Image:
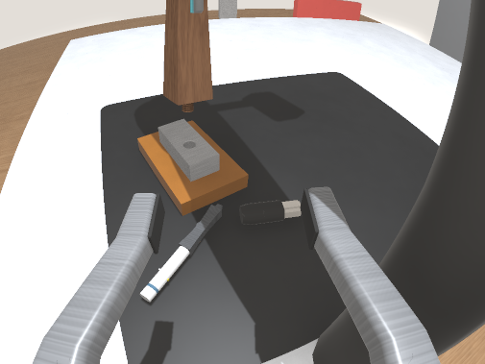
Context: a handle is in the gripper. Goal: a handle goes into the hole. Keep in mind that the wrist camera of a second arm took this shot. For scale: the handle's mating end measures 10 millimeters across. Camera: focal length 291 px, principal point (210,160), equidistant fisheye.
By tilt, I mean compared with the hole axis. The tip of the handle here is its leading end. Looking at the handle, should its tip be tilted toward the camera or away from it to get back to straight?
away

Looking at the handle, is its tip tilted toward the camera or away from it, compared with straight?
toward

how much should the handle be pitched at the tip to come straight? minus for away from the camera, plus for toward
-10°

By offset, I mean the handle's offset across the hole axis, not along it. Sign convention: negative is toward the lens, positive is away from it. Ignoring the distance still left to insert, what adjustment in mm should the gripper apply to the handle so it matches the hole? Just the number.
-12.7

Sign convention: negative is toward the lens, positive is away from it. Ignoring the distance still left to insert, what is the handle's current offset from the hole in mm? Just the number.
12.7

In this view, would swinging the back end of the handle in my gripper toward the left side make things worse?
No
